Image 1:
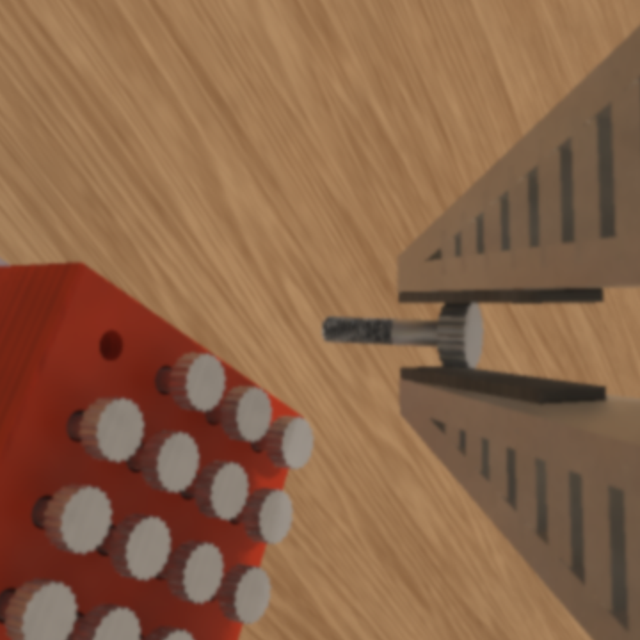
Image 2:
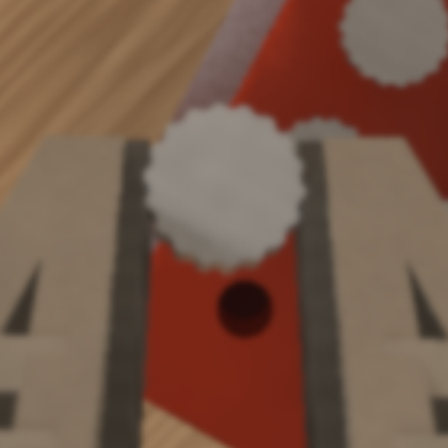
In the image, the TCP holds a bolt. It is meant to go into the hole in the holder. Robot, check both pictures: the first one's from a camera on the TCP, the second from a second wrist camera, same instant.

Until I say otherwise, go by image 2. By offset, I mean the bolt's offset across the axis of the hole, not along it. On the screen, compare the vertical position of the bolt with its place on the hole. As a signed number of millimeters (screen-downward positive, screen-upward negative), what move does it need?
+7.0 mm

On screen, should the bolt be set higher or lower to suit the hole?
lower

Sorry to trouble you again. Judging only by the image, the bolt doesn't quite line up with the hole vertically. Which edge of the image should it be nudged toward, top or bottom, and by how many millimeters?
Bottom, 7.0 mm

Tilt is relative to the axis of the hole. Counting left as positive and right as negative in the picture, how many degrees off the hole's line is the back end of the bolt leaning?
-2°

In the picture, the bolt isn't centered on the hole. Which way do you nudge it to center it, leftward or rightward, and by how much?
Rightward, 2.0 mm

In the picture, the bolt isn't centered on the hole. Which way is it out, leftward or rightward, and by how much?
Leftward, 2.0 mm

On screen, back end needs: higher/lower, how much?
Lower, 12°

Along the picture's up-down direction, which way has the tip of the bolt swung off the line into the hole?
Downward

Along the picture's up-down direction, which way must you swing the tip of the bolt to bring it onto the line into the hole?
Upward
